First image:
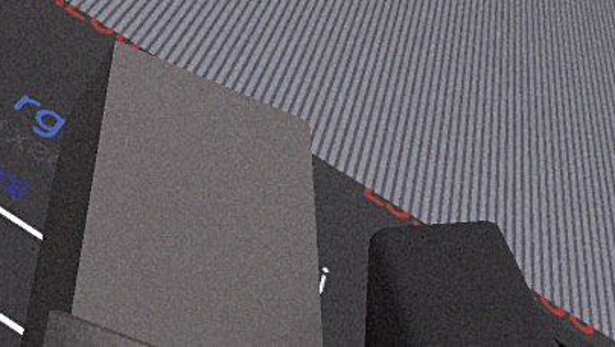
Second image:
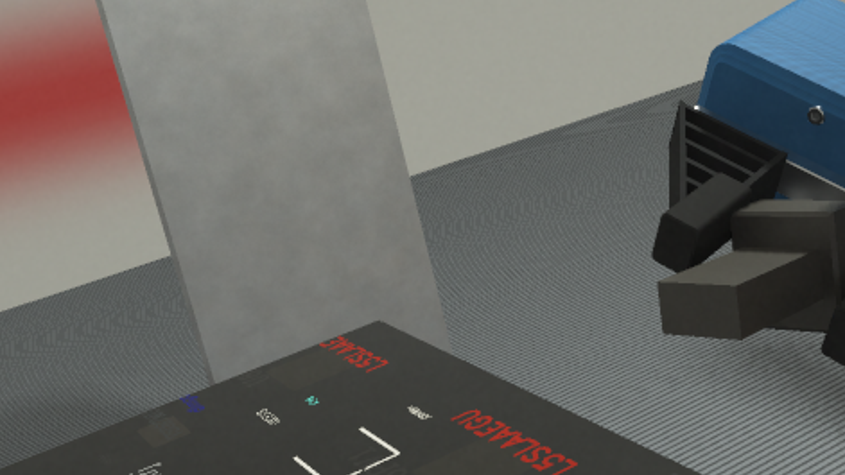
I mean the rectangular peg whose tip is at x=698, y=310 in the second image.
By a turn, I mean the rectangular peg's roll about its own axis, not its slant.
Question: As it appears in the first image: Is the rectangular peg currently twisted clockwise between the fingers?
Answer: yes
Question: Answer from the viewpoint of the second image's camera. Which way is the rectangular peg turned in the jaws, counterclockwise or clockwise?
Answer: counterclockwise
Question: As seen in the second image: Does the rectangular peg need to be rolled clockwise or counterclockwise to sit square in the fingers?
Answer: clockwise
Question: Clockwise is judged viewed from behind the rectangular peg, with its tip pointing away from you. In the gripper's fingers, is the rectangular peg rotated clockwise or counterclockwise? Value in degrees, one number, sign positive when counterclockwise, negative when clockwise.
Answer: -28
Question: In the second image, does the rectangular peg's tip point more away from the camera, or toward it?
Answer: toward
